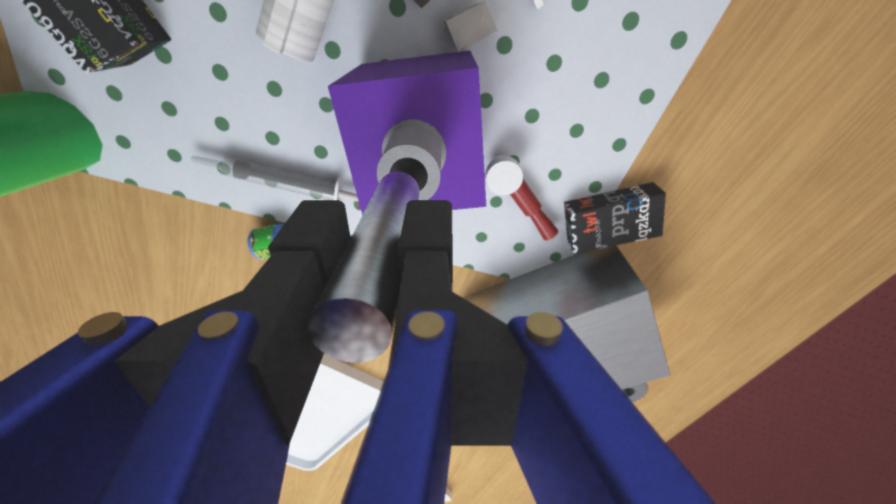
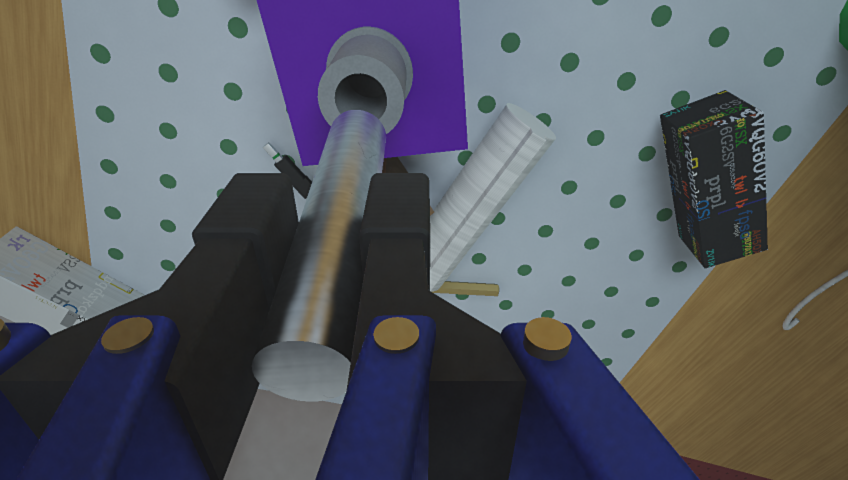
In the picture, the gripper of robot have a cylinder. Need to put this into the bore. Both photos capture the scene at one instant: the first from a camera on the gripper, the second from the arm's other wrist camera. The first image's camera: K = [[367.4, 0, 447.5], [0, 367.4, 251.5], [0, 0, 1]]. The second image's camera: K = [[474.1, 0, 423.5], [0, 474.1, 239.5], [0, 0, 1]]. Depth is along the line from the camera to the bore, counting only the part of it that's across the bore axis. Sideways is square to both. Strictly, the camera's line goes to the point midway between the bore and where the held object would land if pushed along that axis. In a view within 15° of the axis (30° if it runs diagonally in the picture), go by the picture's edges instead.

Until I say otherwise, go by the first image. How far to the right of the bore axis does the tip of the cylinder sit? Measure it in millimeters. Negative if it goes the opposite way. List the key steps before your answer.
Tip at (398,192), bore at (408,176)
Gap along the axis ≈ 19.7 mm
Pushed straight in, it lands at (404,169)
Its miss has a component of 5.3 px left
Scale that way ≈ 2.72 px/mm
Offset = 5.3 / 2.72 = 1.9 mm
So: -1.9
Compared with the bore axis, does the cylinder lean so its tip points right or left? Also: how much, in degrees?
1 degree right
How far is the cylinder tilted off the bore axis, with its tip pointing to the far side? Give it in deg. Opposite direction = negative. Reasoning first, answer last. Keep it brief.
If it were straight, the cylinder would be seen about 26° from end-on
It's seen about 21° from end-on
Its back end leans 26 - 21 = 5° to the near side, so its tip points to the far side
So: 5
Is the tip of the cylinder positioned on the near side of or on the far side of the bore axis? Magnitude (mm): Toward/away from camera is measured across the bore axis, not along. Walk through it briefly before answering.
The first image: tip at (398,192), bore at (408,176)
The second image: tip at (358,136), bore at (361,99)
Let g be the gap along the axis, d the offset away from the first image's camera, and s the offset to the right in the first image
s ≈ -1.9 mm
In the first image it looks 5.7 mm out along the axis: 0.39 g + 0.92 d + 0.02 s = 5.7
In the second image it looks 8.3 mm out along the axis: 0.33 g - 0.94 d + 0.09 s = 8.3
Solving: g = 19.7 mm, d = -2.1 mm
So: 2.1 mm to the near side
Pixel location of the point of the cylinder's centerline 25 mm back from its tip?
(387,223)
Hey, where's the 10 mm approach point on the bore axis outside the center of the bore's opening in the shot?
(406,187)
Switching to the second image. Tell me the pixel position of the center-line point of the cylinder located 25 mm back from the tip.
(345,193)
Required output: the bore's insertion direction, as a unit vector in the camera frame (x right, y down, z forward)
[0.00, -0.57, 0.82]
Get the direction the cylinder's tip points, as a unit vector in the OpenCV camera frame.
[0.00, -0.64, 0.77]
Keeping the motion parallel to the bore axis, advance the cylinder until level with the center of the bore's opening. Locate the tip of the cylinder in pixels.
(366,108)
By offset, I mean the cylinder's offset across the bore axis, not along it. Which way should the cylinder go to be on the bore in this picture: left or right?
left
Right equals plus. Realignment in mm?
-2.1 mm
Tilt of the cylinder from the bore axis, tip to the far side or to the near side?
near side
